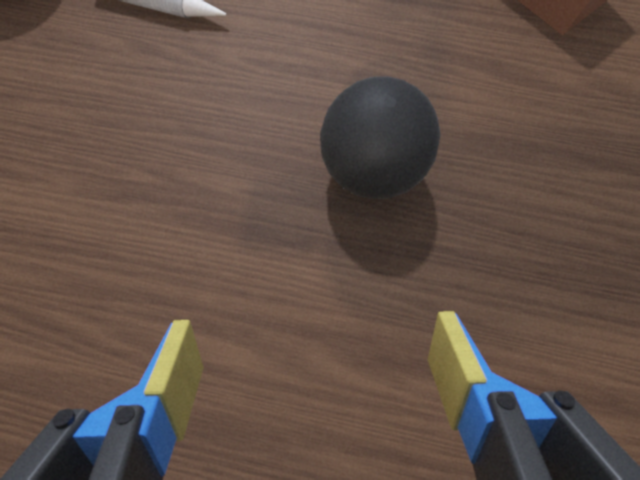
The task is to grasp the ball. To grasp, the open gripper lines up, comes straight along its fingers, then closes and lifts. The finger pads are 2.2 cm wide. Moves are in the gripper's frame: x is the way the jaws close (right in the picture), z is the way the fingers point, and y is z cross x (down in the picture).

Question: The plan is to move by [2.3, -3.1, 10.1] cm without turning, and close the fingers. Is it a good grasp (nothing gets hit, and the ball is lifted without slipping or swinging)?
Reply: No.
